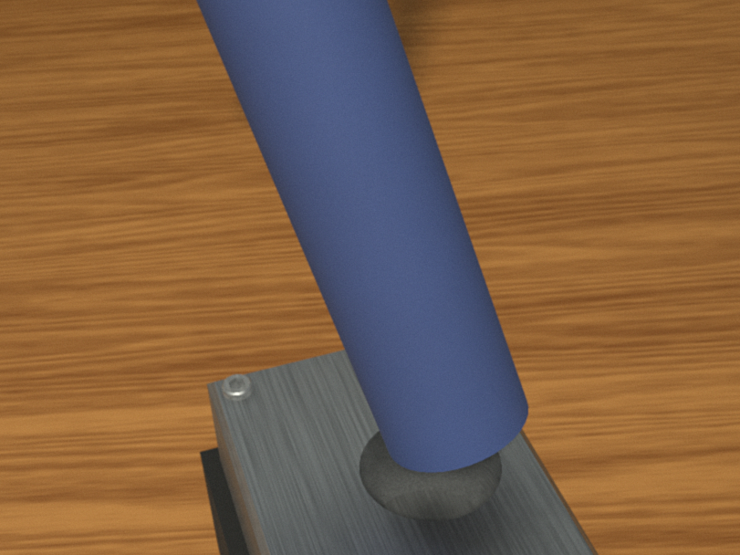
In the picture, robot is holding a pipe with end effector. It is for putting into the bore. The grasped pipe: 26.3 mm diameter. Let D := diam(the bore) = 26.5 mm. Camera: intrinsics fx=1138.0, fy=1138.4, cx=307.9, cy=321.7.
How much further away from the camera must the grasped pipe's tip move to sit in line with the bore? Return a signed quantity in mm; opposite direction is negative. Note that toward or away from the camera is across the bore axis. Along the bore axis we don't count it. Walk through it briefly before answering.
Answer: Tip at (456, 424), bore at (430, 465)
Gap along the axis ≈ 12.2 mm
Pushed straight in, it lands at (455, 470)
Its miss has a component of 4.3 px nearer to the camera
Scale that way ≈ 4.02 px/mm
Offset = 4.3 / 4.02 = 1.1 mm
=> 1.1
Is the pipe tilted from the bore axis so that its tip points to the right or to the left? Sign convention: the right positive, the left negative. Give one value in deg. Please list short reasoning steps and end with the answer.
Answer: Tip at (456, 424)
50 mm back along its center line: (361, 177)
If it were straight, that would be at (461, 191)
The difference has a component of 102.0 px to the left
At about 6.47 px/mm, that's 102.0 / 6.47 = 15.8 mm
Its tail end leans asin(15.8 / 50) = 18° that way, so its tip points to the right
=> 18
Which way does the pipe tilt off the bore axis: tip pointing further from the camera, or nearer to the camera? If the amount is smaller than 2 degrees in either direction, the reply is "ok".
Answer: Nearer
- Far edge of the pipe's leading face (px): (460, 383)
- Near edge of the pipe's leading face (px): (452, 470)
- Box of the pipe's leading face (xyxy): [387, 381, 528, 472]
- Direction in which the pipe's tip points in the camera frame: [0.36, 0.83, 0.43]
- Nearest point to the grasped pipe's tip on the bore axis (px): (430, 419)
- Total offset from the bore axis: 4.9 mm
